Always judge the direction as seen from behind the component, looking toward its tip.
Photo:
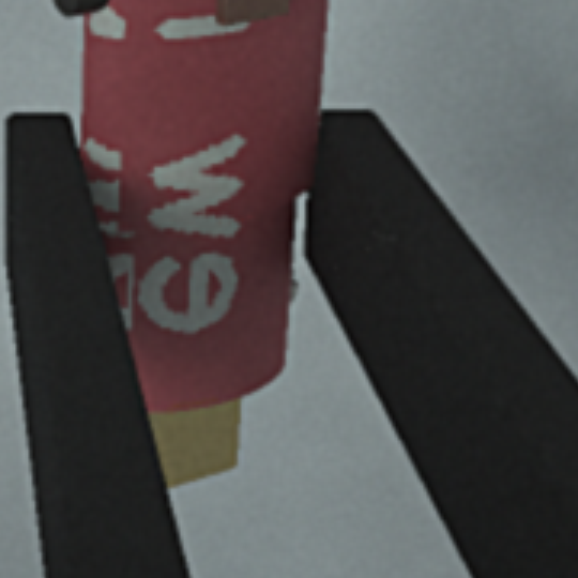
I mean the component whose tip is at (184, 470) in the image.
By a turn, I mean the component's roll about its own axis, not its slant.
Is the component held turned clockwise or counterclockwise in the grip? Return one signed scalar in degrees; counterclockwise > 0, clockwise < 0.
27.2
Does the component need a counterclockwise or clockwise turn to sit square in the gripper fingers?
clockwise
